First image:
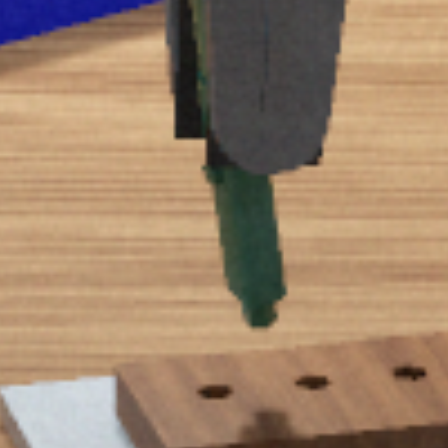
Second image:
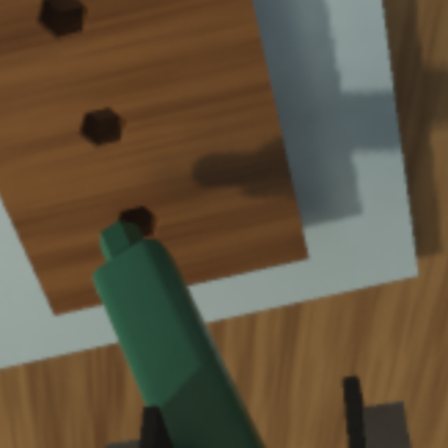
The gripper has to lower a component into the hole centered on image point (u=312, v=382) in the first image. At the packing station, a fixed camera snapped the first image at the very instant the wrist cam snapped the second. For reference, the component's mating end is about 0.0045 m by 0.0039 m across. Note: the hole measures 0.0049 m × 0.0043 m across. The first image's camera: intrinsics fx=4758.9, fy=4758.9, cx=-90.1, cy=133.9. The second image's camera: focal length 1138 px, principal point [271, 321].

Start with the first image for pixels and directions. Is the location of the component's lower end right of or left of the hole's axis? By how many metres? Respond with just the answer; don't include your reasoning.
0.0069 m left
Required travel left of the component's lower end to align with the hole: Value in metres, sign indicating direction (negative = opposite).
-0.0069
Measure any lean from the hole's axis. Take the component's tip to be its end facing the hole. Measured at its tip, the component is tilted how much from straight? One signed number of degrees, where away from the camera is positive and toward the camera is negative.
+16°
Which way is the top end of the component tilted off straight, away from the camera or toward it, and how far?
Toward the camera, 16 degrees
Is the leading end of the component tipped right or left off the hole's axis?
right
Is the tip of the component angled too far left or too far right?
Too far right
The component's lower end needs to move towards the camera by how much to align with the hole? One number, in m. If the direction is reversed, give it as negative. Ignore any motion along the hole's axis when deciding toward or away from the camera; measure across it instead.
-0.0011
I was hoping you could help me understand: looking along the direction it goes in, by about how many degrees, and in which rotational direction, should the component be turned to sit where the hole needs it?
14° clockwise
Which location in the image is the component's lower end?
[260, 320]
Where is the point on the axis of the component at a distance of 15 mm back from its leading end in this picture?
[248, 230]
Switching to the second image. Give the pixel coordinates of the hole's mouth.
[103, 128]
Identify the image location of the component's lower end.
[118, 235]
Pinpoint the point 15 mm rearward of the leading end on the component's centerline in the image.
[166, 341]
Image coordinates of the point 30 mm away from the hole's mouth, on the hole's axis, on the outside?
[108, 325]
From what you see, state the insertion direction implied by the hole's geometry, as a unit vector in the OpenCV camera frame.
[-0.12, -0.69, 0.72]
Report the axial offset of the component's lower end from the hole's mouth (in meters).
0.0093
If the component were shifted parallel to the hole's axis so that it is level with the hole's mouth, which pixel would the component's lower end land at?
[116, 181]
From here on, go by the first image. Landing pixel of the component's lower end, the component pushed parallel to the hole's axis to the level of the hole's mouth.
[261, 385]
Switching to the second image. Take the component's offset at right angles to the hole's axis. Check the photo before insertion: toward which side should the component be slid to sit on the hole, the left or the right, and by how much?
The left, 1.1 mm
